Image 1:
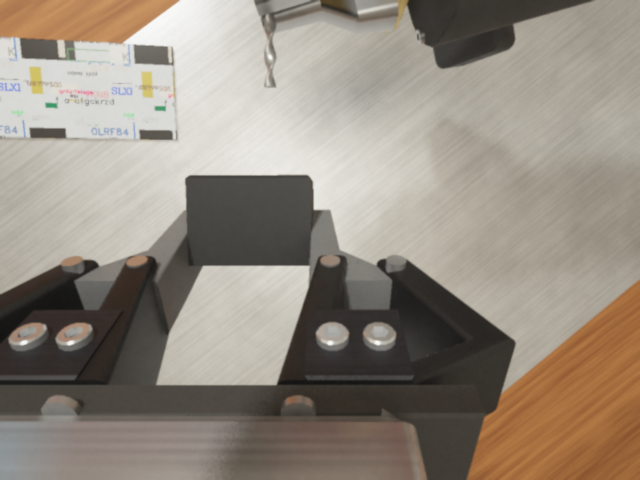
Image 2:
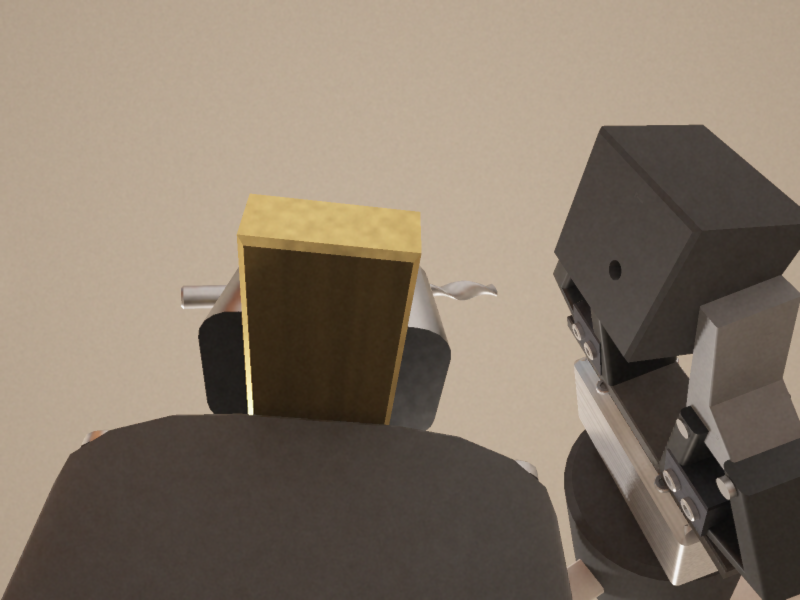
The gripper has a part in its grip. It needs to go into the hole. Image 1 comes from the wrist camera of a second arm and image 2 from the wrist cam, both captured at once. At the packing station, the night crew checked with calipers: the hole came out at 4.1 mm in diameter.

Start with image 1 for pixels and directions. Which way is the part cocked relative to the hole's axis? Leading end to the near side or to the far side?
near side
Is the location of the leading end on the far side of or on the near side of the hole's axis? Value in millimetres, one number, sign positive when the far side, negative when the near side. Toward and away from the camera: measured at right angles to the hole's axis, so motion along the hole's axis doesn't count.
-1.5
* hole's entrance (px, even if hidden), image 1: (268, 176)
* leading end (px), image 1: (270, 87)
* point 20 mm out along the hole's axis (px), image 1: (267, 109)
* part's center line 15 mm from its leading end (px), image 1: (270, 35)
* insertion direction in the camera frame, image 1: [0.00, 0.99, 0.10]
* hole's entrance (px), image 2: (615, 270)
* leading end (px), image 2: (493, 289)
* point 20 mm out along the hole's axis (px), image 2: (522, 278)
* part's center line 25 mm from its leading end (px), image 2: (363, 293)
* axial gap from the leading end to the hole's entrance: 26.0 mm
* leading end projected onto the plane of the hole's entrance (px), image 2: (615, 279)
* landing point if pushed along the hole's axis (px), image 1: (271, 176)
